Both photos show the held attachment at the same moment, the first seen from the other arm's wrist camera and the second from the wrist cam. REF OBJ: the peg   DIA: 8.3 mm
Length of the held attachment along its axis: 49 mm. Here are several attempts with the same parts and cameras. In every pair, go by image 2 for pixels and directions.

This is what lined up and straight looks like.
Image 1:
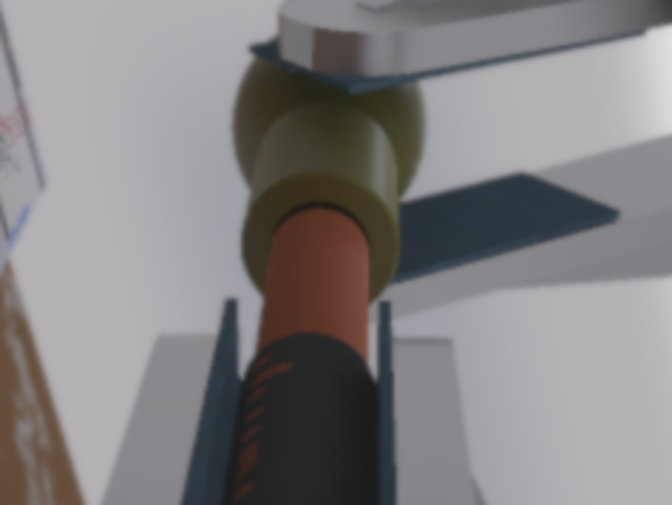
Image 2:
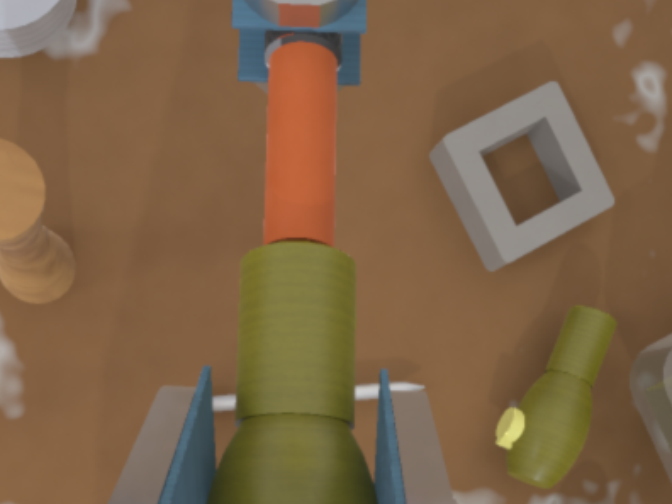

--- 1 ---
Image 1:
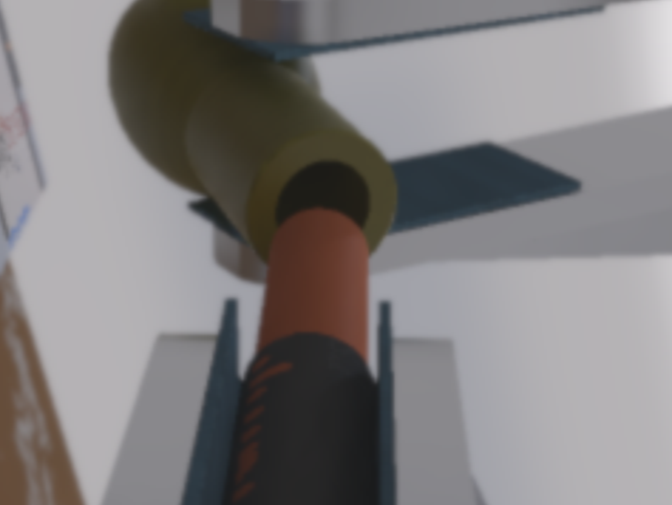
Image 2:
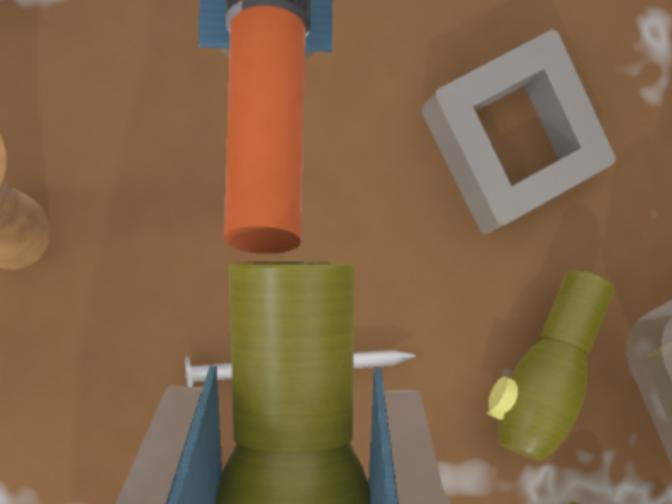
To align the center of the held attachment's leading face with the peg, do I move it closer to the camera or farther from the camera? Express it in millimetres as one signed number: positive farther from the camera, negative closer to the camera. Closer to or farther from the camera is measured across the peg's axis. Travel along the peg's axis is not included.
0
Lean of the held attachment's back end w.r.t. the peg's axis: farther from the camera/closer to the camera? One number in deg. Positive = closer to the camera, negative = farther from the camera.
-21
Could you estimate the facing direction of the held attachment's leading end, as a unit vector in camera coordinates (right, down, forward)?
[0.00, -0.97, -0.26]
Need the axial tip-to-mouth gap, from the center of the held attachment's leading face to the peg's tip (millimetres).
2
